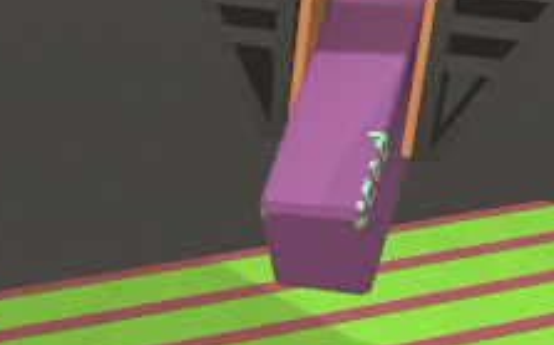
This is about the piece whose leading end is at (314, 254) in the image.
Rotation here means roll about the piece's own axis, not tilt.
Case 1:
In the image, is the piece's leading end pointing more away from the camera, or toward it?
toward
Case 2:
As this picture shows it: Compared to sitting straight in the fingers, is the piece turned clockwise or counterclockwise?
counterclockwise
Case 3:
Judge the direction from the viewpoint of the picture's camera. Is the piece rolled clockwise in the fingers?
no
